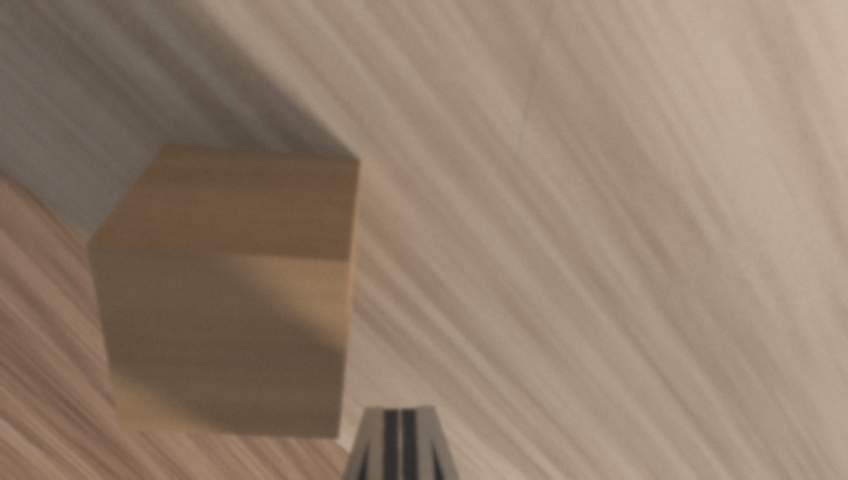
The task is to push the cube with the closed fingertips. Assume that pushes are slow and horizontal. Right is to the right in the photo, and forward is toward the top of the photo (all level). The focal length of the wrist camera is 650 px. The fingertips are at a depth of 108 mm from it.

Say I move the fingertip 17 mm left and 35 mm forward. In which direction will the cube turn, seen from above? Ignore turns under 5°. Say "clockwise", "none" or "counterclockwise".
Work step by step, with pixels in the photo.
The push goes from (400, 437) to (268, 259).
In the photo, it goes mostly up.
The center of mass is at (248, 285). Projected to the push's height, it's at (237, 319).
The push's line passes right of the center of mass.
Pushing up, right of the center of mass, turns it counterclockwise.
Answer: counterclockwise
